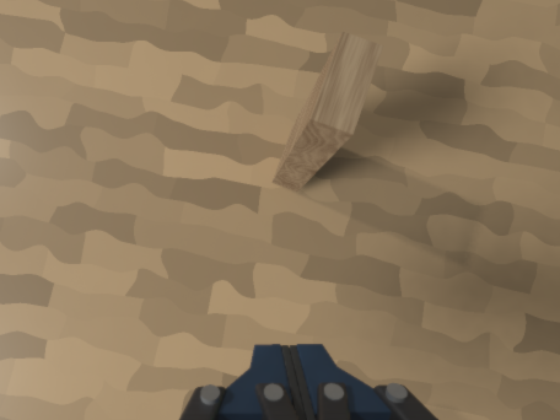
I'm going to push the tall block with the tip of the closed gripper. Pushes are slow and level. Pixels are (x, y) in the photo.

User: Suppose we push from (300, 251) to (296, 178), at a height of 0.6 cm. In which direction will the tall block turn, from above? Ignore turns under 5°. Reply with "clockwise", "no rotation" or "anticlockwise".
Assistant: no rotation
